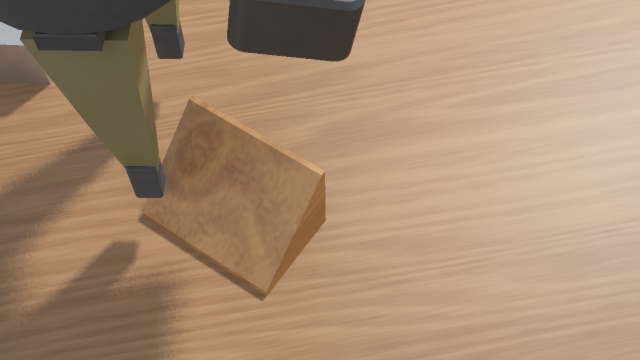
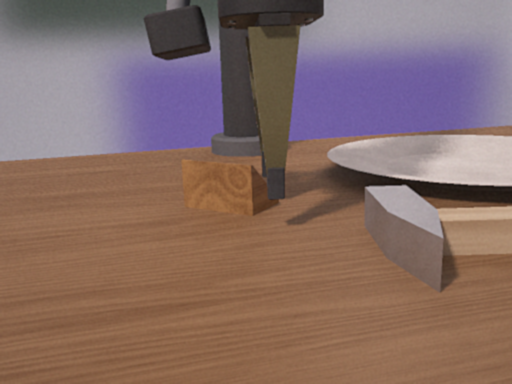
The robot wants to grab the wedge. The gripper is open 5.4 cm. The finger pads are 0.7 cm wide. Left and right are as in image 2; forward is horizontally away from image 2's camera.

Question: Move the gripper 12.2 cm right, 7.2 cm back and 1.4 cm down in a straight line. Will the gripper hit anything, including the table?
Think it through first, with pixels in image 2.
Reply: Path of the gripper's tip: (272, 185) to (510, 236)
Height above the table: 2.1 cm to 0.6 cm
After 5.6 cm, a finger hits the hammer at (379, 201).
Answer: Yes.
